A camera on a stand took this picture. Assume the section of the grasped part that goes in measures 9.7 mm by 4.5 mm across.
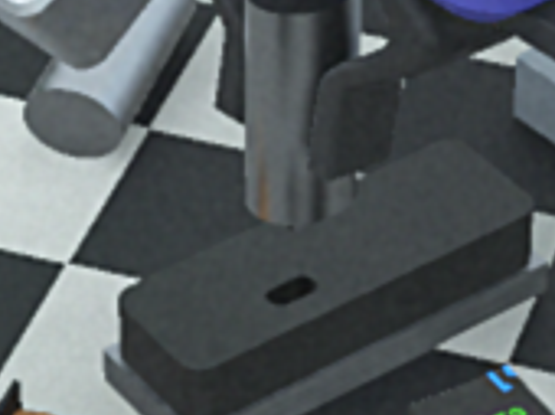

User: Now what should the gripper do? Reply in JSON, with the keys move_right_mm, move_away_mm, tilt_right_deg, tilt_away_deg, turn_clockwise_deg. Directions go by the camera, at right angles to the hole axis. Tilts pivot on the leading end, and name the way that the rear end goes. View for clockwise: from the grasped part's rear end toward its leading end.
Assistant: {"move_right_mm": -1.8, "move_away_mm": 0.9, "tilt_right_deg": 0, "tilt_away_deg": 0, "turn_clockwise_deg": -5}

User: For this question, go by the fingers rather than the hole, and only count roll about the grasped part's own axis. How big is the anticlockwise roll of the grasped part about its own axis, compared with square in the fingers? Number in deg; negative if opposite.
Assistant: -13

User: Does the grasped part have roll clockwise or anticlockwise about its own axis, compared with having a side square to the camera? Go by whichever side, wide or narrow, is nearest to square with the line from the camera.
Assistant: Anticlockwise

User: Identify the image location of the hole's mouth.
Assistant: [291, 289]

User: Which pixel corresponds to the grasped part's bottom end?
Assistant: [301, 223]

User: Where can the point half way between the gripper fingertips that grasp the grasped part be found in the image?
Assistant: [300, 139]

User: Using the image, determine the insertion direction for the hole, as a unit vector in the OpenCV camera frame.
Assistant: [-0.02, 0.82, 0.58]

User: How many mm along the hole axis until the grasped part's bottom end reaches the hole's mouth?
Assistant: 16.9 mm

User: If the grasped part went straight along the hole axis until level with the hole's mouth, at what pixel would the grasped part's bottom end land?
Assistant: [301, 292]

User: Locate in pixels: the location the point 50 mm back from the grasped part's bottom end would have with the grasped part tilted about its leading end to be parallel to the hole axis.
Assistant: [302, 7]
